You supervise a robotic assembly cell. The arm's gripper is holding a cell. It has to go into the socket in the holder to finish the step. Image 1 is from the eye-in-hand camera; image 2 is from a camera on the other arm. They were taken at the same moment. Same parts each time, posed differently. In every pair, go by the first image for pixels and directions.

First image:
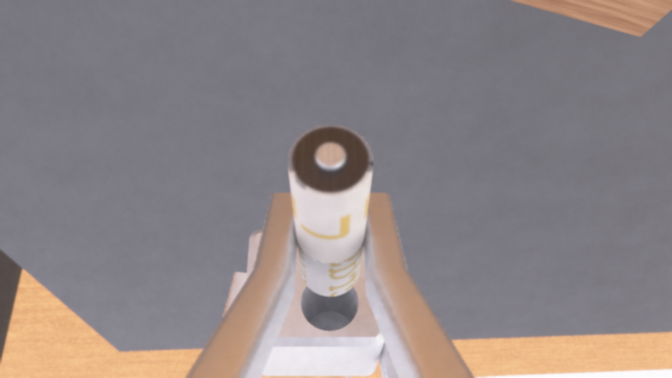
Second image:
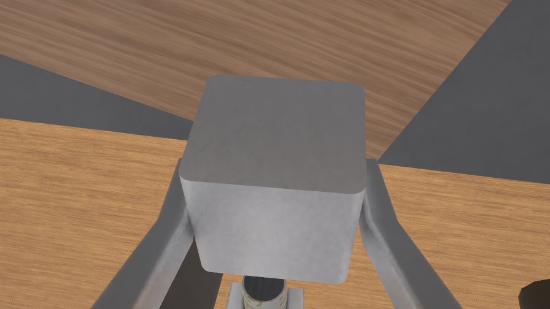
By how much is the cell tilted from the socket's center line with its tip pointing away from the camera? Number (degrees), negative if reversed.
0
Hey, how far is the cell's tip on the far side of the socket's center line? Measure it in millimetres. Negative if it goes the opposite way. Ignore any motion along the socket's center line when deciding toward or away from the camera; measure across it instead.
+1
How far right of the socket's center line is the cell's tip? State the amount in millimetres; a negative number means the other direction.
0
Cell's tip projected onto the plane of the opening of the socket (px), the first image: (330, 300)
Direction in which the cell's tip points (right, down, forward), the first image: [-0.01, 0.49, 0.87]

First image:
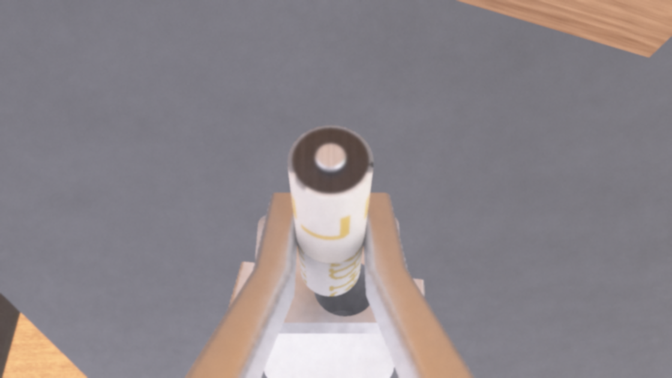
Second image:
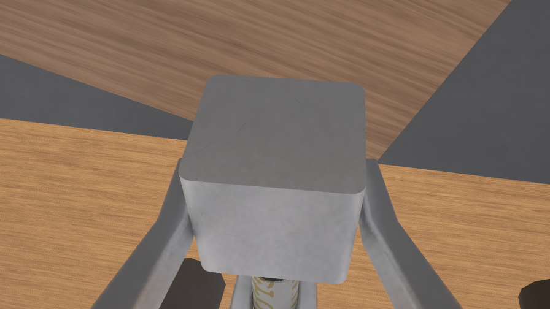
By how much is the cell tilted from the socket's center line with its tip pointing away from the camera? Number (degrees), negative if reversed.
+6
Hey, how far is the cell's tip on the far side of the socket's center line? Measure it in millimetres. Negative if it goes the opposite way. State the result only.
0
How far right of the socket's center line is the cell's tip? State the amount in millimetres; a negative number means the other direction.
-4
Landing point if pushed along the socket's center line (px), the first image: (330, 286)
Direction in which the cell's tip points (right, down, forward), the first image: [-0.01, 0.48, 0.88]

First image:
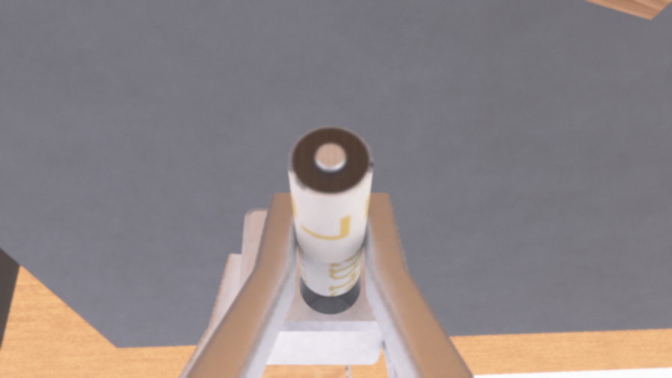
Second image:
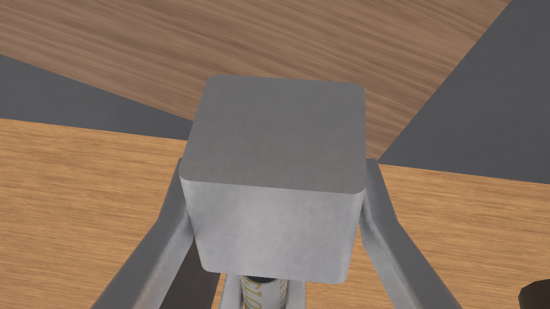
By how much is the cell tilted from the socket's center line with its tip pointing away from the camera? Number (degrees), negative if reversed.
0
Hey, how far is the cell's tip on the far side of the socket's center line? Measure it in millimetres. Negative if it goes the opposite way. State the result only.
0
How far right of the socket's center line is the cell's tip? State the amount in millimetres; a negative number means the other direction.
0
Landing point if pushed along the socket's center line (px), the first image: (330, 284)
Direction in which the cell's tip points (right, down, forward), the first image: [-0.01, 0.48, 0.88]

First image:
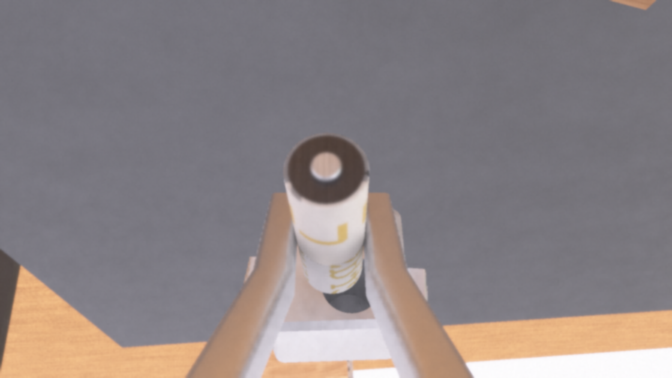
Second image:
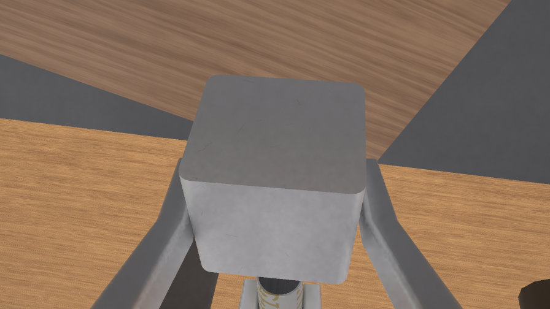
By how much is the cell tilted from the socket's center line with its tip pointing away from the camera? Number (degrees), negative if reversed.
+2
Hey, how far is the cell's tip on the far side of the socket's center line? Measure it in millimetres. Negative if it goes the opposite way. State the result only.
-1
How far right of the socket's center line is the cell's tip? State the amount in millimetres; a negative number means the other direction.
-5
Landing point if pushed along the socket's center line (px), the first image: (332, 287)
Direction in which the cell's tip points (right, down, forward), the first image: [0.02, 0.44, 0.90]

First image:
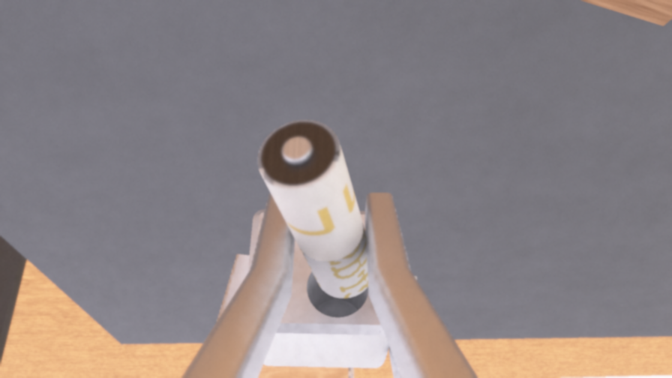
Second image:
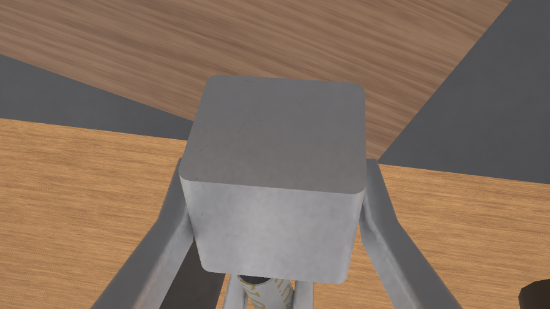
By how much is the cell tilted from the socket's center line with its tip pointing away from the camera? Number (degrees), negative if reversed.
-2
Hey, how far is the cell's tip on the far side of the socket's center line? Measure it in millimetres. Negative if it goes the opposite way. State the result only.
0
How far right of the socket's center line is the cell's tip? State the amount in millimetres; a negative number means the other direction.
+2
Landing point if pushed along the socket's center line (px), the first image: (344, 287)
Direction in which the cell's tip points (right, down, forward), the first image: [0.17, 0.51, 0.84]

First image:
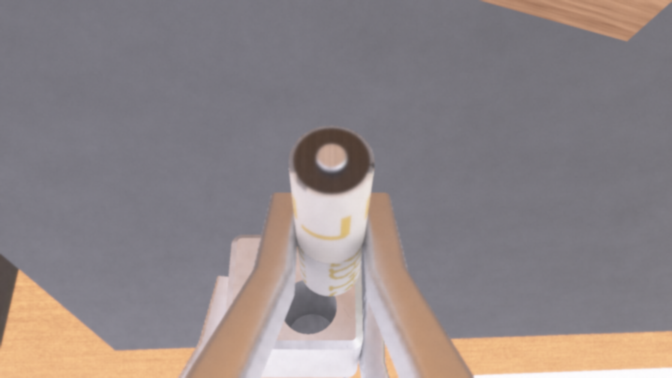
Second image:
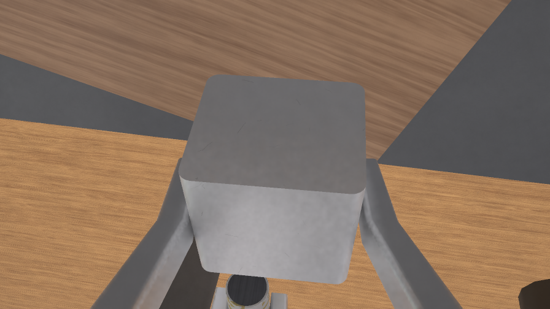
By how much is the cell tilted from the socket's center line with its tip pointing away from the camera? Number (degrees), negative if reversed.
0
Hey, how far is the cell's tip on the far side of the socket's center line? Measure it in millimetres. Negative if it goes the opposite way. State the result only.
0
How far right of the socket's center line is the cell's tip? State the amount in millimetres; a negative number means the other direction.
+6
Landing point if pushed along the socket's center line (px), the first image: (329, 304)
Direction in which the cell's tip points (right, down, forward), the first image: [-0.01, 0.48, 0.88]
